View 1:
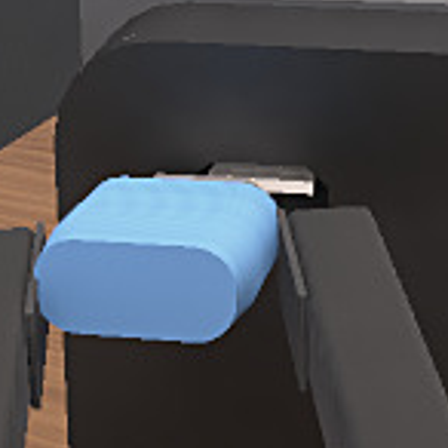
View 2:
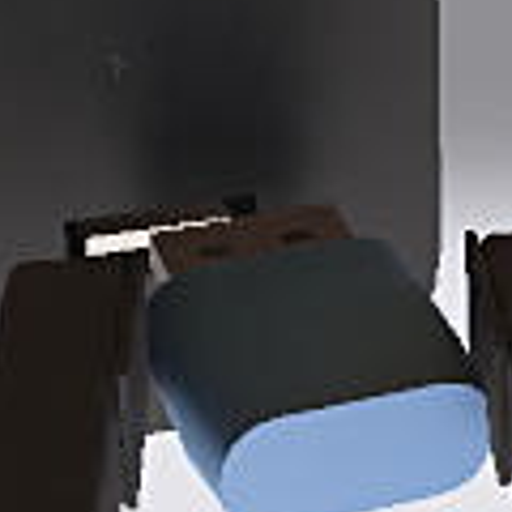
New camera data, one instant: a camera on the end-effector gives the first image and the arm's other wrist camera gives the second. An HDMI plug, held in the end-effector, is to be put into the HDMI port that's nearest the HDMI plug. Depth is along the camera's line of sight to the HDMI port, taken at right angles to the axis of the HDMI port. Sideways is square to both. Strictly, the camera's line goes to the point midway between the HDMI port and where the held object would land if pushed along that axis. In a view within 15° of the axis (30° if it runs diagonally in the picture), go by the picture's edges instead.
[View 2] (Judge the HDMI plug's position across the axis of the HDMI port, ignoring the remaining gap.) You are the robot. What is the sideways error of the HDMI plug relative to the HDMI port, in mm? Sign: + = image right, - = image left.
+4.8 mm
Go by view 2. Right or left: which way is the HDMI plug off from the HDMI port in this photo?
It's off to the right.
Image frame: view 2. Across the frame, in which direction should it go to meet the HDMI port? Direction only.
left
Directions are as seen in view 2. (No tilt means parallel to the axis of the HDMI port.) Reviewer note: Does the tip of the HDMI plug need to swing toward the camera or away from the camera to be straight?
The tip needs to swing 6.5° away from the camera.
